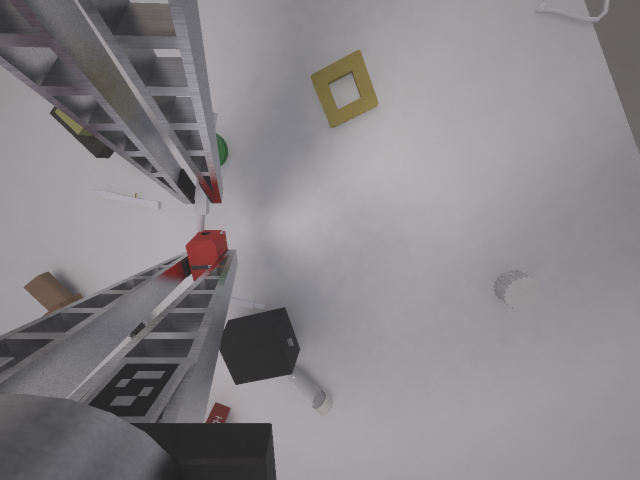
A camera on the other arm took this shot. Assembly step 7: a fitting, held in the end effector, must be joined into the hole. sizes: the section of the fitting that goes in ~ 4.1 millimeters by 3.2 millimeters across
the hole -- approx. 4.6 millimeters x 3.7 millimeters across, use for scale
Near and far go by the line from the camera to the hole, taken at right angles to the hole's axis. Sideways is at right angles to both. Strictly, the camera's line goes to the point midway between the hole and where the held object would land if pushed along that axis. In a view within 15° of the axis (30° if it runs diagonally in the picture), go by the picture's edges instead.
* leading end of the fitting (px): [199, 230]
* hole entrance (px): [205, 233]
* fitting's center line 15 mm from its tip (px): [201, 203]
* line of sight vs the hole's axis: 69.5°
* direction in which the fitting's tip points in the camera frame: [-0.24, 0.90, 0.37]
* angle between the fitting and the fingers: 44.1°
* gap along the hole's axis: 1.0 mm
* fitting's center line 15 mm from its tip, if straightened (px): [194, 202]
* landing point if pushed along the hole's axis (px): [200, 232]
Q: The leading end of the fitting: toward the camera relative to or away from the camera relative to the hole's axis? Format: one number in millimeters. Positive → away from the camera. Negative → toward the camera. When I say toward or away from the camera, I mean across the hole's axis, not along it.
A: 2.9
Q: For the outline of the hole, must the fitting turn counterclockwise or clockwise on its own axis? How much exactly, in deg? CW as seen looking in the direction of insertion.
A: Hard to tell from this view: somewhere between 28.0° clockwise and 27.0° counterclockwise. I'd look again from closer, or from another side.
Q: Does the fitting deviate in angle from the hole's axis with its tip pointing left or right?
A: left
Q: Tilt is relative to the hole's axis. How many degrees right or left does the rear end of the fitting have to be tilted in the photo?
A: 12.7° left.
